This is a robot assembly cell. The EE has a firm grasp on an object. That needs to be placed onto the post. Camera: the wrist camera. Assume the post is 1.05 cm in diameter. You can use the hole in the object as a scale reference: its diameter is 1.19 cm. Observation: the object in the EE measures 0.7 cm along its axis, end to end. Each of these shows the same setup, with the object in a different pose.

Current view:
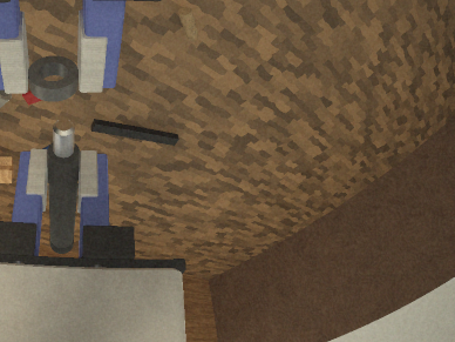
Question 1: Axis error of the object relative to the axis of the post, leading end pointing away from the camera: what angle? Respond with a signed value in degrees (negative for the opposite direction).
1.7
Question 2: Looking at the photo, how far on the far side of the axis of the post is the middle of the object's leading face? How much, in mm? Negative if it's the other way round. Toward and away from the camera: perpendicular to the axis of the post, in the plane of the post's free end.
0.1
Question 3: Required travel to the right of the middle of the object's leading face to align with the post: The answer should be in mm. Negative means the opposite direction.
4.2
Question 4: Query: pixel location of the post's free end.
(63, 125)
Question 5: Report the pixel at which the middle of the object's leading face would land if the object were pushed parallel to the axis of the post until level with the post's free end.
(54, 124)
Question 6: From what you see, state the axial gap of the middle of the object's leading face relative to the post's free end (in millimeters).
25.0

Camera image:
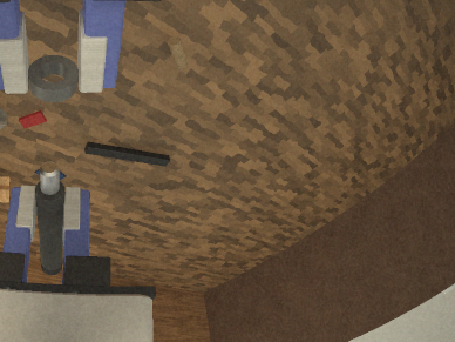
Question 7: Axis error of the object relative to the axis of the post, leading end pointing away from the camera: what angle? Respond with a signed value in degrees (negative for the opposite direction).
6.0
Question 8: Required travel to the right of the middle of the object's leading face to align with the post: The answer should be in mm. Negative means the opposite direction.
-3.2
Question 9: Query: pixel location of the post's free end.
(49, 167)
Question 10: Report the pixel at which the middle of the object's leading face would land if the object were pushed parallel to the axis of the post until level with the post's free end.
(55, 167)
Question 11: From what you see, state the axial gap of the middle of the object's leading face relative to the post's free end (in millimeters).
56.0

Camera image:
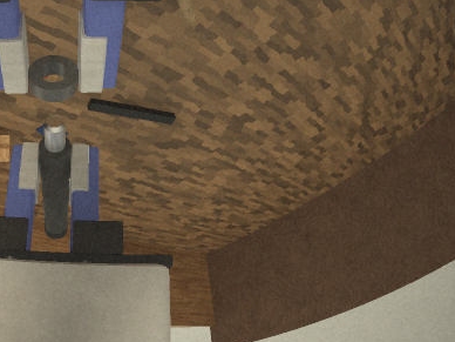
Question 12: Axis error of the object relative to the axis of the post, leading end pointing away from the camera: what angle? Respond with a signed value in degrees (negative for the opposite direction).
0.0
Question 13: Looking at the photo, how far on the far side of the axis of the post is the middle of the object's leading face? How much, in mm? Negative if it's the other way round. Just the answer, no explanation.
0.0
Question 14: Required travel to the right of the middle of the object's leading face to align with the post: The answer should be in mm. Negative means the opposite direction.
0.0
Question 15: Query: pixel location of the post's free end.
(54, 121)
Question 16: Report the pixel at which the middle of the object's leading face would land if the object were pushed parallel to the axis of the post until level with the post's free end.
(54, 121)
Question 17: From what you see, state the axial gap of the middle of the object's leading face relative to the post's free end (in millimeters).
25.1

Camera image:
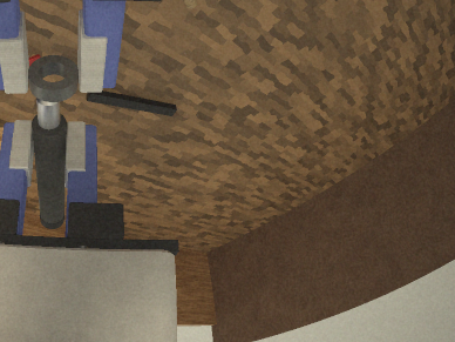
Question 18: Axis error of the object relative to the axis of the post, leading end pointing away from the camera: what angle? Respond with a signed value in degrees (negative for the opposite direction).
0.0
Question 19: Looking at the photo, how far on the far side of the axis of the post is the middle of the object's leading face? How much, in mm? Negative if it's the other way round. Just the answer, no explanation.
0.0
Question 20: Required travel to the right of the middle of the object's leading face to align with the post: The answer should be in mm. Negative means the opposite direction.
-2.6
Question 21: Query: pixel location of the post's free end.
(47, 94)
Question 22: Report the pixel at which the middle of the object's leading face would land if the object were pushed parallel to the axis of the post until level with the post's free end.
(53, 94)
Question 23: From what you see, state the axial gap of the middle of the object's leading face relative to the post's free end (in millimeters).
6.2

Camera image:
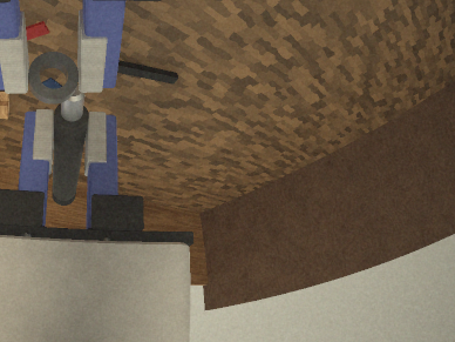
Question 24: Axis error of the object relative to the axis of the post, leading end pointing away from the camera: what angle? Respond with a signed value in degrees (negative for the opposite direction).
18.6
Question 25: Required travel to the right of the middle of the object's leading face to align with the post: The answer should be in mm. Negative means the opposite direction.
9.3
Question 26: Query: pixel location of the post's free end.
(73, 89)
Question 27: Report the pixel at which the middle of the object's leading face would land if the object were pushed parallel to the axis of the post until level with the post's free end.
(52, 89)
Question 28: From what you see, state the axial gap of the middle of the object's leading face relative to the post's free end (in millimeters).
6.5

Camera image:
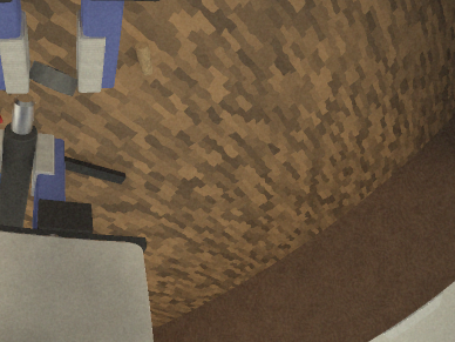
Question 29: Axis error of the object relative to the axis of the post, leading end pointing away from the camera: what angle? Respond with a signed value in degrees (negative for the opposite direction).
-26.6
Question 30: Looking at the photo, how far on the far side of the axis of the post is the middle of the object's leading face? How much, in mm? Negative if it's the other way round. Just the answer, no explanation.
-13.3
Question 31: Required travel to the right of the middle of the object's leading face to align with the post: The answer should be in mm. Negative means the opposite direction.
-10.4
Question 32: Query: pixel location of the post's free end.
(24, 97)
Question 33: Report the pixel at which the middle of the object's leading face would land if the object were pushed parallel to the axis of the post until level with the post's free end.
(45, 117)
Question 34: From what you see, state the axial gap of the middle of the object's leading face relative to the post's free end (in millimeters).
16.8

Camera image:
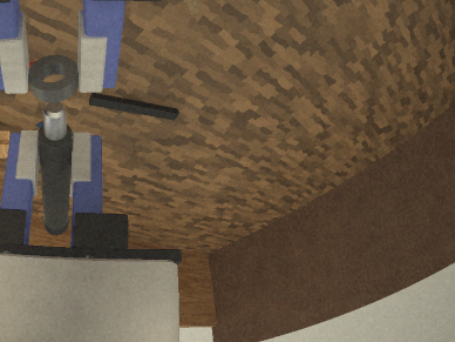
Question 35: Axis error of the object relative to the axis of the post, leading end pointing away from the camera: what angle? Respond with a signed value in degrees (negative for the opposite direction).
0.6
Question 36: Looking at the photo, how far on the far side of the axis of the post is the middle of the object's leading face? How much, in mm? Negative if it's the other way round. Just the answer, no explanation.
2.4
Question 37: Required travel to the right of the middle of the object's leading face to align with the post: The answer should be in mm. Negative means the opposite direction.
-0.4
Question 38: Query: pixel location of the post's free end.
(54, 106)
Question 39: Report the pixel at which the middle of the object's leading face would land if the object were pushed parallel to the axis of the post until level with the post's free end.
(55, 102)
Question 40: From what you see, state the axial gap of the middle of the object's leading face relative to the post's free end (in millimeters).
11.7

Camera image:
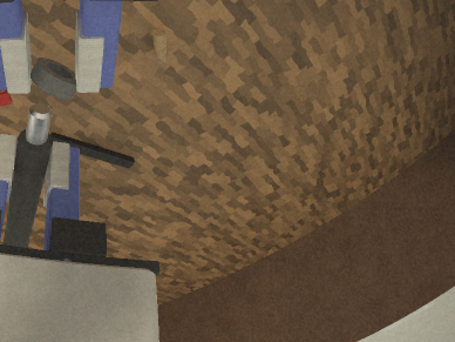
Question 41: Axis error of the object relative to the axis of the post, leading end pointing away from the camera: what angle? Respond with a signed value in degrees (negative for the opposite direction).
-17.1
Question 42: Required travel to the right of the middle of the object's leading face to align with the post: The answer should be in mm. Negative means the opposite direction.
-2.5
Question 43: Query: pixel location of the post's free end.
(41, 108)
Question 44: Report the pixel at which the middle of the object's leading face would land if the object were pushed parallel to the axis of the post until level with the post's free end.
(47, 108)
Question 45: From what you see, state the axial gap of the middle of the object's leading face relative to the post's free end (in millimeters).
13.2
